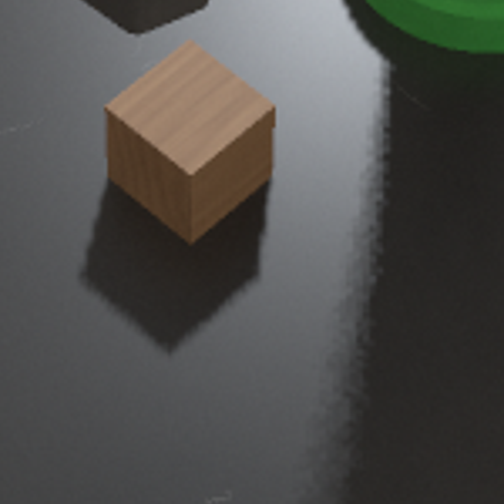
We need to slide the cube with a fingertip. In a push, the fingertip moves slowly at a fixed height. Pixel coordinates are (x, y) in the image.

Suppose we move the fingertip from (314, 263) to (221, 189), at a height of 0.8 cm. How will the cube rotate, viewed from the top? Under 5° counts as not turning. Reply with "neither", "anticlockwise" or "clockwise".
neither
